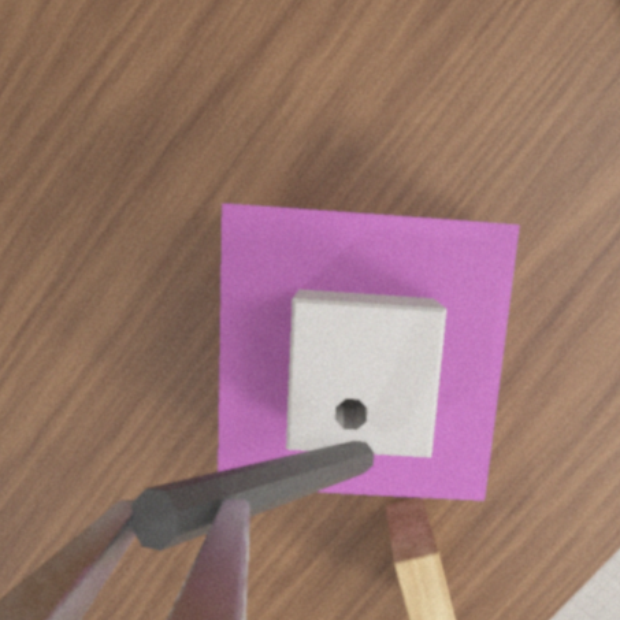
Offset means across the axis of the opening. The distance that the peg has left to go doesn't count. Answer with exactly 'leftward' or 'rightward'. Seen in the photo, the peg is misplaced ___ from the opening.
rightward
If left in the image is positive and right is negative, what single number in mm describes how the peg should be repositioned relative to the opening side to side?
+2 mm
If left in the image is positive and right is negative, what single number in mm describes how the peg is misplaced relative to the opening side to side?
-2 mm
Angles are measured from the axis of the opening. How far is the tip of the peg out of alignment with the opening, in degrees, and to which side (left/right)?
24 degrees, right
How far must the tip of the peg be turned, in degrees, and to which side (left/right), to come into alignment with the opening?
24 degrees, left
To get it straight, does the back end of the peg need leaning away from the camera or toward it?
Away from the camera
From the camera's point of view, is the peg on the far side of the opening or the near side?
The far side
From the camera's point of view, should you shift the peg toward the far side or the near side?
The near side
